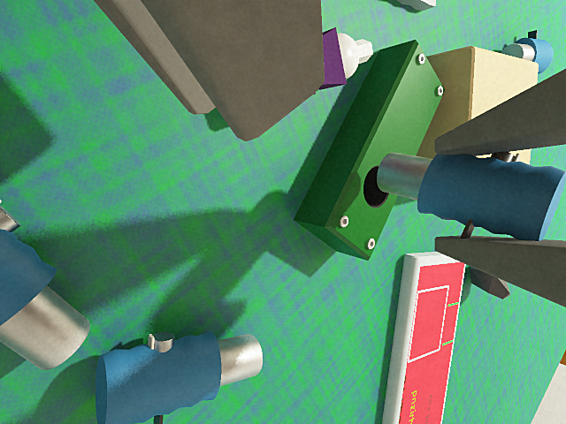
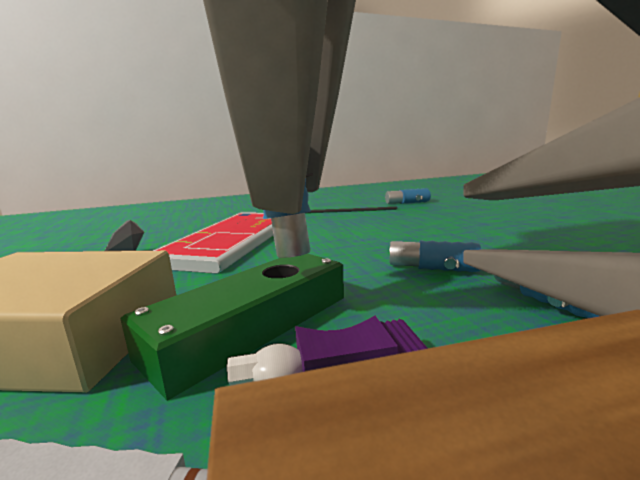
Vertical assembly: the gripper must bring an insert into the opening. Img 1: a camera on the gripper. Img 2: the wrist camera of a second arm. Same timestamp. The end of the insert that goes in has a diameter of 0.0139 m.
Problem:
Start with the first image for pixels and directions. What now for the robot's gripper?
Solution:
Tilt the insert's rear end 8 degrees up in the image and 8 degrees towards the camera, pivoting on its tip. Move the insert 6 mm down in the image and 8 mm away from the camera. Then slide it straight in.
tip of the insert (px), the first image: (387, 171)
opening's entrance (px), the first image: (377, 186)
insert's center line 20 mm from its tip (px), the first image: (445, 184)
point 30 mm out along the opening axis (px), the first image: (453, 193)
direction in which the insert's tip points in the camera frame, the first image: [-0.70, -0.27, 0.66]
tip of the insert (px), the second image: (294, 254)
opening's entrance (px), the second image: (280, 271)
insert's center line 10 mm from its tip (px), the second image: (290, 230)
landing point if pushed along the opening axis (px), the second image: (295, 277)
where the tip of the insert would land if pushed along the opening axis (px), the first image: (364, 170)
